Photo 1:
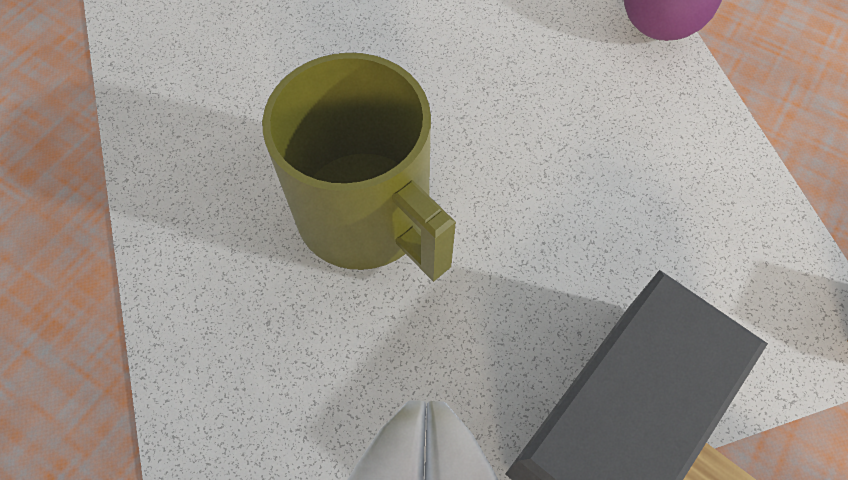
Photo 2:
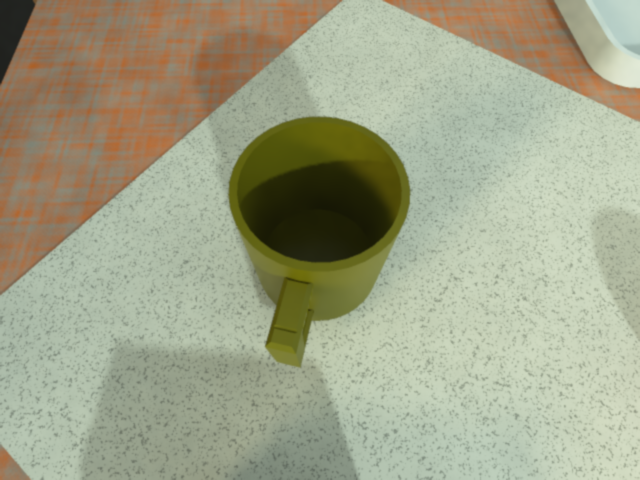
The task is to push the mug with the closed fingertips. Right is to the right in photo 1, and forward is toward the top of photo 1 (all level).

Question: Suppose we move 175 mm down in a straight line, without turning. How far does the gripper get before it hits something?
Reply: About 169 mm
